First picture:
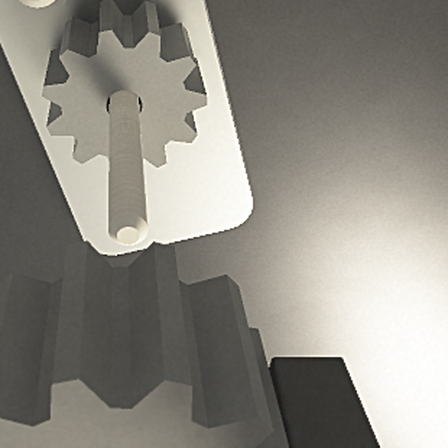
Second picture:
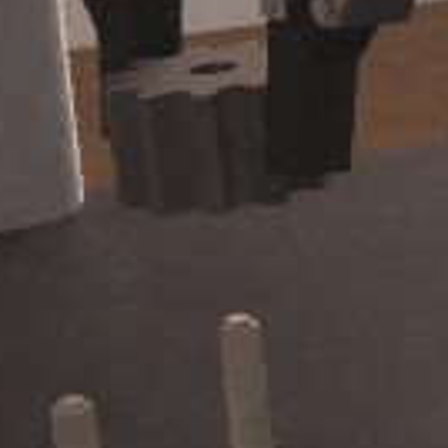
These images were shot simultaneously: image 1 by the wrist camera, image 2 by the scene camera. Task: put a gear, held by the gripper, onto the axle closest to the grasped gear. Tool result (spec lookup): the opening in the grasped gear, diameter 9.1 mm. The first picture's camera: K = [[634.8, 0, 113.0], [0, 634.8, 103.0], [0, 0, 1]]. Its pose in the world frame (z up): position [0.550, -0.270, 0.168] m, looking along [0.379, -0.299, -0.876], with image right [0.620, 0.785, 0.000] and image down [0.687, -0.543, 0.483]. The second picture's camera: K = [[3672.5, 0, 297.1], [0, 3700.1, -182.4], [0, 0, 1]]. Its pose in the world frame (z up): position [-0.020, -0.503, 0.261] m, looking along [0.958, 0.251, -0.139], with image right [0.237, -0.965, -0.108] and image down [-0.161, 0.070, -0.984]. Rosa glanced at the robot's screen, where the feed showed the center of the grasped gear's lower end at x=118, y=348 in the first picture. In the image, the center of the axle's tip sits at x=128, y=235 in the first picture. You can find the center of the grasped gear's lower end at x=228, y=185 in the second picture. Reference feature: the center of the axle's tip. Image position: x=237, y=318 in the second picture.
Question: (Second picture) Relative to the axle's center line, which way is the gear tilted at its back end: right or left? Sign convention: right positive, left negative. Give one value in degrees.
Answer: -1

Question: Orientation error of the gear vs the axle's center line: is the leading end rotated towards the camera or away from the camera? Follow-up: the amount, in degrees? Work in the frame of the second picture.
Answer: Away, 1 degree

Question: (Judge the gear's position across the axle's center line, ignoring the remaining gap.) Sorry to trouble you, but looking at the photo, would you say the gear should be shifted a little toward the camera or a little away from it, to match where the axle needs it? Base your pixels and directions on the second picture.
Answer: away

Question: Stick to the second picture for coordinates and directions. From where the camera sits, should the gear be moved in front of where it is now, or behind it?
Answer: behind
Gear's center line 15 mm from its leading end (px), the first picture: x=118, y=443
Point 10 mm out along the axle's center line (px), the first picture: x=129, y=275
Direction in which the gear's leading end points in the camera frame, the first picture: [0.00, -0.46, 0.89]
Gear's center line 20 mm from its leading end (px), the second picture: x=213, y=78
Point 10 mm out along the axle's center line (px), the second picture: x=231, y=265
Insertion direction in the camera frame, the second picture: [0.11, 0.98, 0.14]
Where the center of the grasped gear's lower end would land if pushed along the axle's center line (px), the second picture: x=243, y=320
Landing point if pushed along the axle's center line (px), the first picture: x=117, y=234
